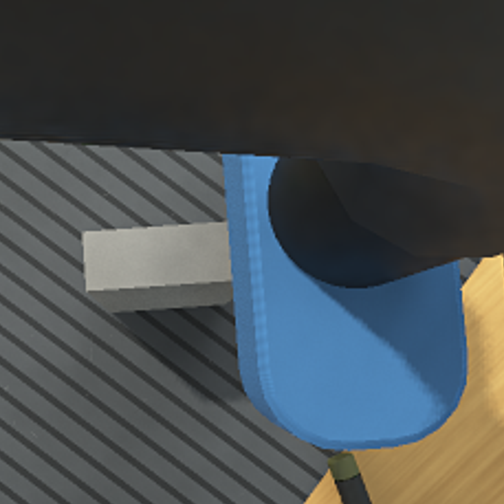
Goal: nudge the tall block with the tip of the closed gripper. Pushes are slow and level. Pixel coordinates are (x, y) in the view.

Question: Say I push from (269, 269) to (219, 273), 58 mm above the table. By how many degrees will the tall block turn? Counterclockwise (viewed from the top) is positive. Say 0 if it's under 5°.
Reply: 0
